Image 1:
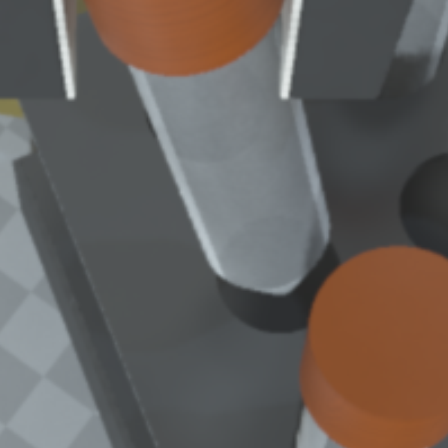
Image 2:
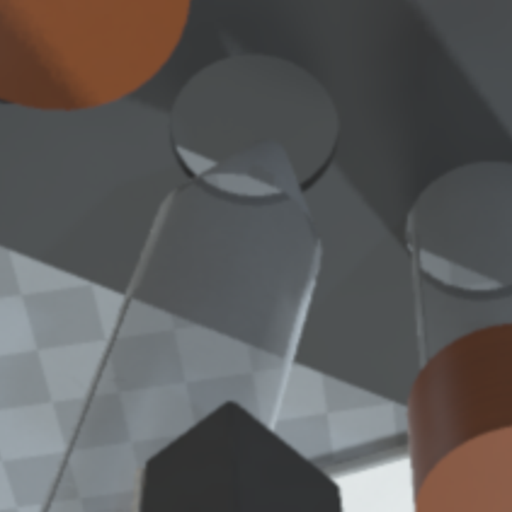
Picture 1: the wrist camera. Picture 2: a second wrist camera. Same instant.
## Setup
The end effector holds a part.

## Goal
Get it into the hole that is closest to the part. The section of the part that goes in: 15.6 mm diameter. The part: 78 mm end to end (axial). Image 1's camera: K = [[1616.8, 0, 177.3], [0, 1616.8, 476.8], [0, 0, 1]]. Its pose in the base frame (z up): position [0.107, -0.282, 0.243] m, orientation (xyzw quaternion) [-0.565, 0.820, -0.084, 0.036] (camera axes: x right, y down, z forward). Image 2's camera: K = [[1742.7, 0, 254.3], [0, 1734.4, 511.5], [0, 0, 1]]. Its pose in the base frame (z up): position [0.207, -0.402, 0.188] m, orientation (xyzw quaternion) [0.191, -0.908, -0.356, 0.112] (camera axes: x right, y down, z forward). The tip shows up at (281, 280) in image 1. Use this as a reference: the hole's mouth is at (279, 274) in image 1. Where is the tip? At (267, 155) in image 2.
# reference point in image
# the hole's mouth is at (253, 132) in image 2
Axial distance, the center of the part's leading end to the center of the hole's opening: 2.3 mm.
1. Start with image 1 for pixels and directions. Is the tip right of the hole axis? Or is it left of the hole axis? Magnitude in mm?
Right, 0.4 mm
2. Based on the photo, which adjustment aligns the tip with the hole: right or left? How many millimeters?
Left, 0.4 mm
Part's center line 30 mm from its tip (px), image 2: (198, 358)
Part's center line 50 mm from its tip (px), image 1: (213, 68)
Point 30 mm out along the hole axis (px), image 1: (294, 171)
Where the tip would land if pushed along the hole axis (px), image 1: (280, 287)
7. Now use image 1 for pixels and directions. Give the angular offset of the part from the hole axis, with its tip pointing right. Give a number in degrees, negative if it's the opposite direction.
12
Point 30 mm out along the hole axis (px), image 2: (245, 307)
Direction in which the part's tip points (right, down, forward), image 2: [0.20, -0.72, 0.67]
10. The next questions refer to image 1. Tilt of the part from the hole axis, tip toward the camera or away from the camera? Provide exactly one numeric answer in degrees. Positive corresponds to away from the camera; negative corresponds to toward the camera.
-1
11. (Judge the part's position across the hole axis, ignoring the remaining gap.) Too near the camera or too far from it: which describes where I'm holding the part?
Too near the camera.
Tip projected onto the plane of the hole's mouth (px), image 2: (267, 144)
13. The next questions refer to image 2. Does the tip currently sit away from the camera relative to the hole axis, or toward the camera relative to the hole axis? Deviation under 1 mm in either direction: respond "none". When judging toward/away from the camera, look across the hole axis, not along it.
Away
